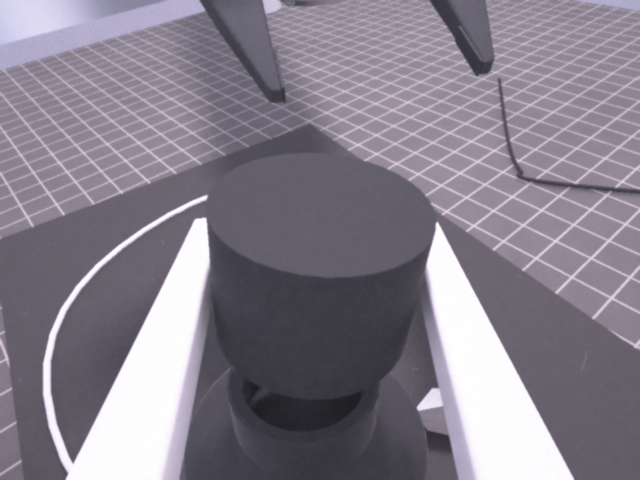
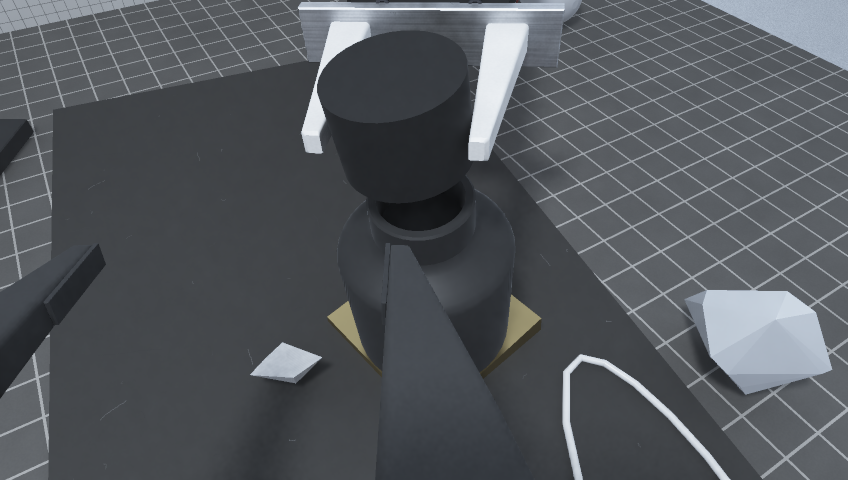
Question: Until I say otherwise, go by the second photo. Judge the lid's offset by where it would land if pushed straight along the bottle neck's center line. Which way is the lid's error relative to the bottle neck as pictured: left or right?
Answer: Left

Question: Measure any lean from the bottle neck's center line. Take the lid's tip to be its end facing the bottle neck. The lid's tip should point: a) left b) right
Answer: a
